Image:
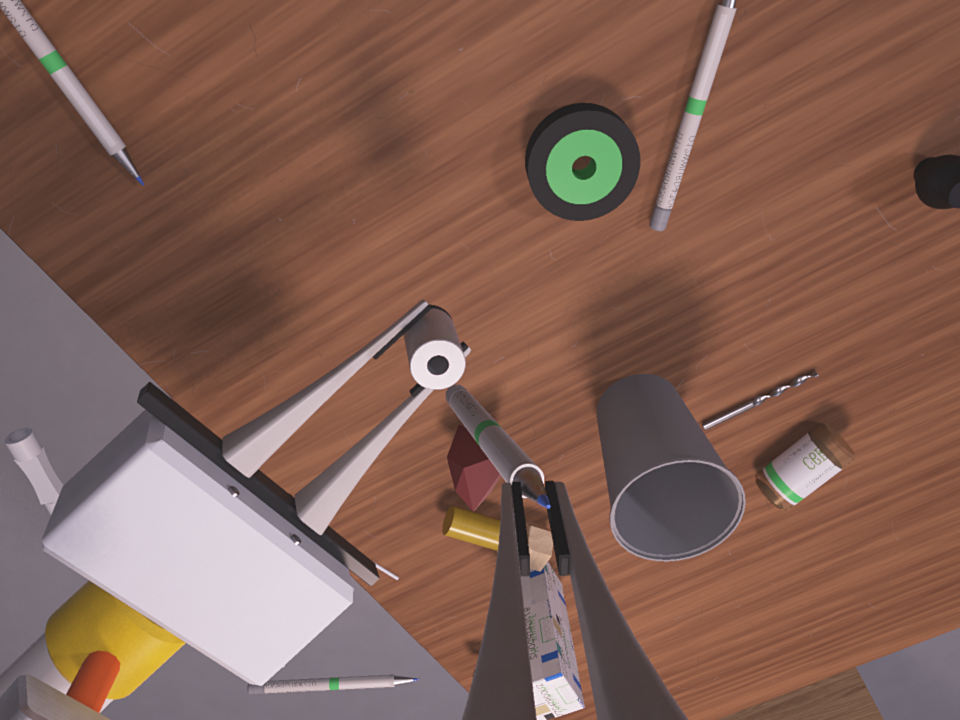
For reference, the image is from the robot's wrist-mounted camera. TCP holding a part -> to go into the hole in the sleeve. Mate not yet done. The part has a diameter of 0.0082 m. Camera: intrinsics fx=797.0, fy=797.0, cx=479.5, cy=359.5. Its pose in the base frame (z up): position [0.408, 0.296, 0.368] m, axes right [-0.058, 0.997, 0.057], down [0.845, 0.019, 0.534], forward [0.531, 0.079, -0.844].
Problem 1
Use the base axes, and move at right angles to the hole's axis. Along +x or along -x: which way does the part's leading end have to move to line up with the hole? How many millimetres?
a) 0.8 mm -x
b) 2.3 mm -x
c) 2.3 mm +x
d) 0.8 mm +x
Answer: c
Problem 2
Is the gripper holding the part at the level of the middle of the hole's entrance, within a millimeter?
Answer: No
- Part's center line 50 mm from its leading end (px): [483, 427]
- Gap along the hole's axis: 28.8 mm
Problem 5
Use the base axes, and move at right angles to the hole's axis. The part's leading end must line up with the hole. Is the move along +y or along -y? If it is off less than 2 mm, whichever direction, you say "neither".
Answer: -y
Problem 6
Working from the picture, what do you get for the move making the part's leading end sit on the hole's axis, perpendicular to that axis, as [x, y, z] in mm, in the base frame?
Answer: [2.3, -3.0, 0.6]
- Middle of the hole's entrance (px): [438, 365]
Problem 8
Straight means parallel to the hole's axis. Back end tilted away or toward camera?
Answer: toward
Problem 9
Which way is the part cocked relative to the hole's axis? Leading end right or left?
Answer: Left
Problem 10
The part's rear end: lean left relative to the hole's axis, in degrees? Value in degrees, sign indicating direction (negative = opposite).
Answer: -6
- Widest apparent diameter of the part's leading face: 17 px
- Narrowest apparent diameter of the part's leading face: 16 px
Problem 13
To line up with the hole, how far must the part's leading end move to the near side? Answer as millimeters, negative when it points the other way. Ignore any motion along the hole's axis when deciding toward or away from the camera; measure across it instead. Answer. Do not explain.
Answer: -1.4
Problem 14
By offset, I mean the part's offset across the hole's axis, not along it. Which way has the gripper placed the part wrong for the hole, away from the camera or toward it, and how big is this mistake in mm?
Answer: Toward the camera, 1.4 mm.
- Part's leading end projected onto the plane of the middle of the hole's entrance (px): [445, 359]
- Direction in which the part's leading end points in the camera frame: [-0.19, -0.15, 0.97]
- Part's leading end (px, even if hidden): [456, 394]
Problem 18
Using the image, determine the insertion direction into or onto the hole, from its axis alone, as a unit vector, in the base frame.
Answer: [0.11, -0.10, -0.99]
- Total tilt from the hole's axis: 17 degrees
